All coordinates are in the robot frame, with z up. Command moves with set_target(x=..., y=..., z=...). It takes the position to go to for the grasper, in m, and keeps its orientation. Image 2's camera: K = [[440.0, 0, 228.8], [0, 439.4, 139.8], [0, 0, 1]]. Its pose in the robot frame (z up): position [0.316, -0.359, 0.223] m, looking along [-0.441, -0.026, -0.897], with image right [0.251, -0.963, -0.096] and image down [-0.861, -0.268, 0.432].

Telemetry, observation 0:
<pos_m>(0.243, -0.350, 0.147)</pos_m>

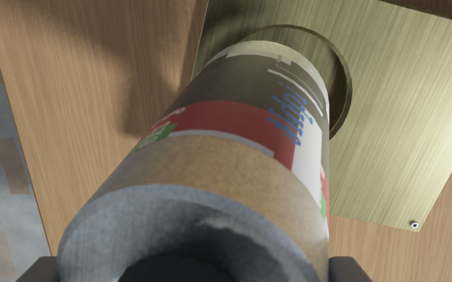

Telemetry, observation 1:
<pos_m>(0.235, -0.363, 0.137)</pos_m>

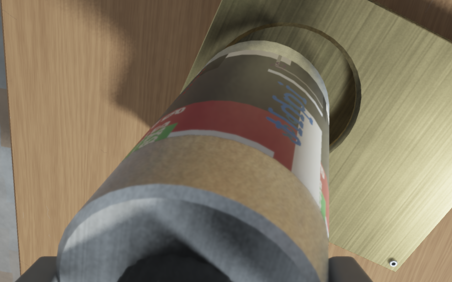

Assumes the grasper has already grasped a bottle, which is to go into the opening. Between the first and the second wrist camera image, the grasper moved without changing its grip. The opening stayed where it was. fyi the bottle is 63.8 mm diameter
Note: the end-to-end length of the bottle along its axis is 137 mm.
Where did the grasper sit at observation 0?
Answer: (0.243, -0.350, 0.147)
